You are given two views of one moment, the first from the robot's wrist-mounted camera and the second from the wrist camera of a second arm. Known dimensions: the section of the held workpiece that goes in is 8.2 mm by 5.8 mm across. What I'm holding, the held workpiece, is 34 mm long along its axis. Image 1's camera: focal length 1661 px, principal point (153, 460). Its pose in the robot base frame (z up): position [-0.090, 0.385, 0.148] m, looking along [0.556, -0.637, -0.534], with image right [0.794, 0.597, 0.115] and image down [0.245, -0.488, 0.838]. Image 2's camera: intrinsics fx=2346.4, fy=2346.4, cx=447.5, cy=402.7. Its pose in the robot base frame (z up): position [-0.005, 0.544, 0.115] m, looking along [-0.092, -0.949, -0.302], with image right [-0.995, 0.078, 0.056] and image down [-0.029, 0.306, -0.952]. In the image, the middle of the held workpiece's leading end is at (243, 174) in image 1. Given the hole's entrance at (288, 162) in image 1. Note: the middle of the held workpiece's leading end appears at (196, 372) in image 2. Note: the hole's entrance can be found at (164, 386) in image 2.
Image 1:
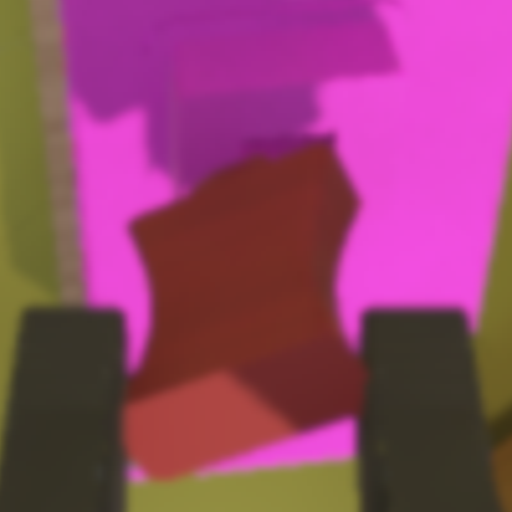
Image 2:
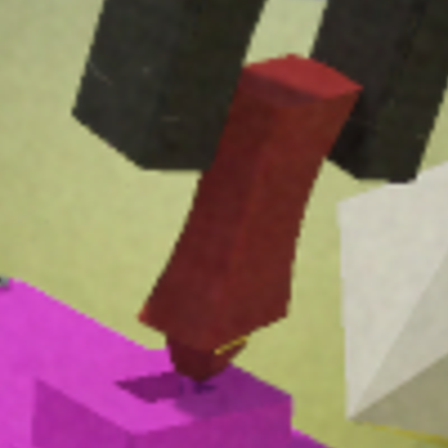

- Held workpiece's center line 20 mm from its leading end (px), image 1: (242, 305)
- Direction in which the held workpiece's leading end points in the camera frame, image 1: [0.04, -0.69, 0.72]
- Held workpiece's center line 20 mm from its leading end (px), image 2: (251, 203)
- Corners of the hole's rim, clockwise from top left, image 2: (110, 382), (180, 368), (218, 389), (147, 403)
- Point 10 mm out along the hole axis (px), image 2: (170, 297)
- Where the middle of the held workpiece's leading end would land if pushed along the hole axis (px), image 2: (196, 377)
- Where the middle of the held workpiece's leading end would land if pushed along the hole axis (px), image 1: (242, 170)
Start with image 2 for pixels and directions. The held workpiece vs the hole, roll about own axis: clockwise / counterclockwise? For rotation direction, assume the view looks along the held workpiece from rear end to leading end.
Counterclockwise
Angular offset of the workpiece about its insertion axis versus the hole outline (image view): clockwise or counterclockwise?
counterclockwise
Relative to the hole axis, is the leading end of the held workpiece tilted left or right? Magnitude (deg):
12° left
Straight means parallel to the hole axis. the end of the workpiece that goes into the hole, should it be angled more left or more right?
right
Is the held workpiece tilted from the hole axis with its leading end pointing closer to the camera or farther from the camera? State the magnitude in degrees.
2° farther
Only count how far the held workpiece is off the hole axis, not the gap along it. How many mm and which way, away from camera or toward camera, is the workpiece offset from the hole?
3.1 mm away from the camera.
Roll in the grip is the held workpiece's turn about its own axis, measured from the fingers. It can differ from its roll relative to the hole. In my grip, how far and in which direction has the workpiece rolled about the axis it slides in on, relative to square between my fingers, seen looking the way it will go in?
25° counterclockwise
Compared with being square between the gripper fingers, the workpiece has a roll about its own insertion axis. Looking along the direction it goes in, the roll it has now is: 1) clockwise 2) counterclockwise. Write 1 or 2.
2
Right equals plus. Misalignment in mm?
3.3 mm
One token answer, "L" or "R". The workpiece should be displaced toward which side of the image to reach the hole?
L
